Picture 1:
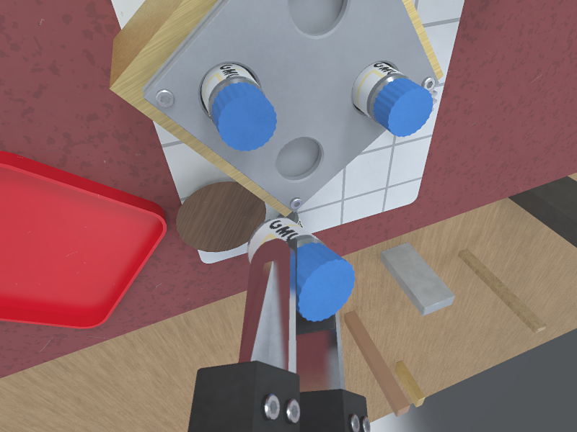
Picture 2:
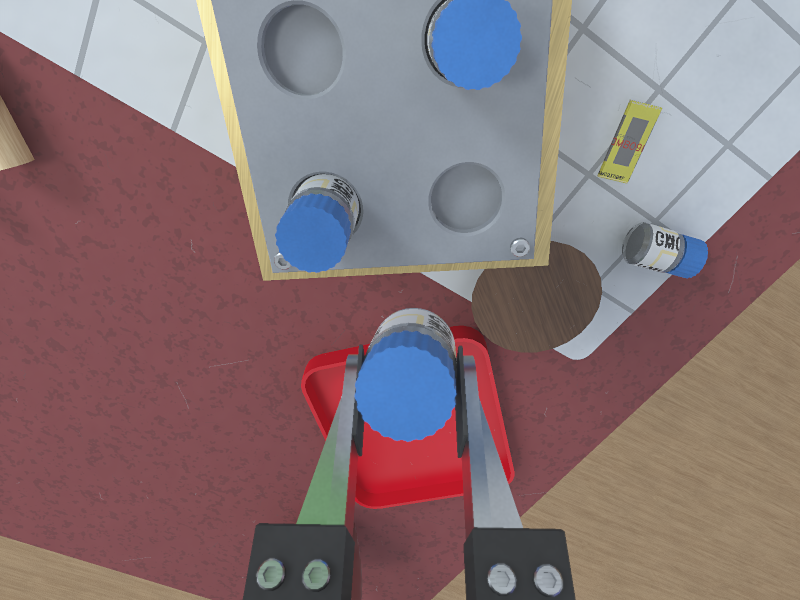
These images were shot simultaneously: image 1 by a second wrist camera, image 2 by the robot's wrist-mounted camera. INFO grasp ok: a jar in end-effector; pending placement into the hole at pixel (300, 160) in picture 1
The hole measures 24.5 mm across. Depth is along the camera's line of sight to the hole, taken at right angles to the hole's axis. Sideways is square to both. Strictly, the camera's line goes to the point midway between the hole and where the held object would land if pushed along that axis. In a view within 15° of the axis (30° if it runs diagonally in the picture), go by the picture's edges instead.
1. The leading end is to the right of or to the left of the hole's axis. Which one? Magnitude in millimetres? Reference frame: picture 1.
Left, 28.5 mm

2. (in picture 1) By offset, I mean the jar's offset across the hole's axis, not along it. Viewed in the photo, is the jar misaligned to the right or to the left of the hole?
Left
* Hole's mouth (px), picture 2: (466, 200)
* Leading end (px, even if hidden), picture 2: (414, 345)
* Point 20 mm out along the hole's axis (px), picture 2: (472, 221)
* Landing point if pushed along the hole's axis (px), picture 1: (240, 172)
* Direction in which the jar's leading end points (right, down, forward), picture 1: [-0.52, -0.36, 0.77]
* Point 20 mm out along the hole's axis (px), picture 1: (315, 182)

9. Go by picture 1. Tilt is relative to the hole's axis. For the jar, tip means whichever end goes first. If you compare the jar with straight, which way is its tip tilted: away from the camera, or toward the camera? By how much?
Away from the camera, 8 degrees

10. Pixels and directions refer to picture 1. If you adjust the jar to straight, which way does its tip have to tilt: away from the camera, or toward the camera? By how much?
Toward the camera, 8 degrees

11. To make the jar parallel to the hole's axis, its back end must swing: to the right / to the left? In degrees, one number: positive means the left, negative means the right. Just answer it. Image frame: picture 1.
17

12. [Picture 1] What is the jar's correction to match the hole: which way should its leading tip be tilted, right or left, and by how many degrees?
Right, 17 degrees
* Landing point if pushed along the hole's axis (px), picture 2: (414, 266)
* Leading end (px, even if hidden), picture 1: (271, 242)
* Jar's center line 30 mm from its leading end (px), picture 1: (318, 282)
